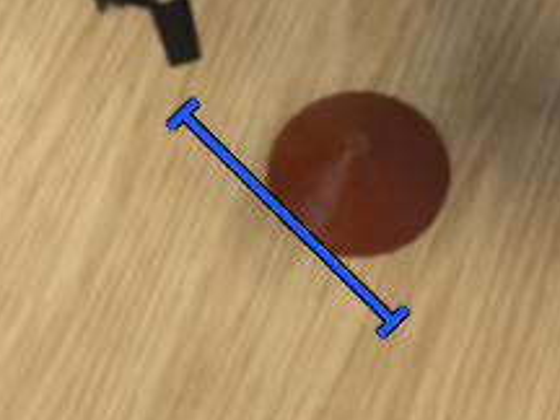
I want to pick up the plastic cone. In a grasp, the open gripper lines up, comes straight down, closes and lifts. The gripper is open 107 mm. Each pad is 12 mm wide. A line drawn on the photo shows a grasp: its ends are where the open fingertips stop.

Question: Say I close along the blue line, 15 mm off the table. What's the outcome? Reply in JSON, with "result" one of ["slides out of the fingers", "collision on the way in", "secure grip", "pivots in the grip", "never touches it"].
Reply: {"result": "never touches it"}
